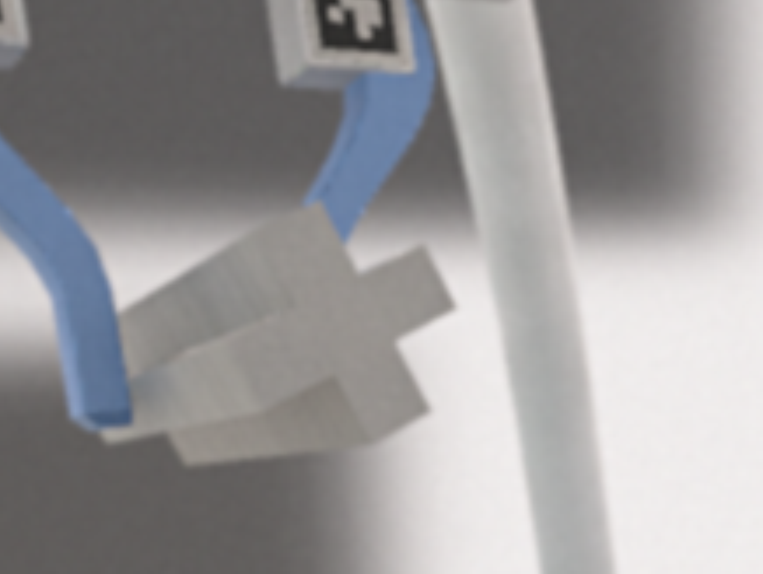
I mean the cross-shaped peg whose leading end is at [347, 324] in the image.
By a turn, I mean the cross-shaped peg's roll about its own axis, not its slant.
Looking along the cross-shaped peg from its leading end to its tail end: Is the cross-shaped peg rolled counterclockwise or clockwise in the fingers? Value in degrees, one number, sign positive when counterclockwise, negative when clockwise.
22
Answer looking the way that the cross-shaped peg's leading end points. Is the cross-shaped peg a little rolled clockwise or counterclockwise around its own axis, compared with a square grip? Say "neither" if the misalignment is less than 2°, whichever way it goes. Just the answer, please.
Clockwise
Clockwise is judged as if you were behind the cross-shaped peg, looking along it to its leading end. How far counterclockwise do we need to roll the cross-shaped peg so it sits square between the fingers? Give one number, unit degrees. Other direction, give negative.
22
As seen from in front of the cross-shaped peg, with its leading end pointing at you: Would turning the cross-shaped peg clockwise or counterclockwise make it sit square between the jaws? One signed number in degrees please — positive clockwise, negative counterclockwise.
22
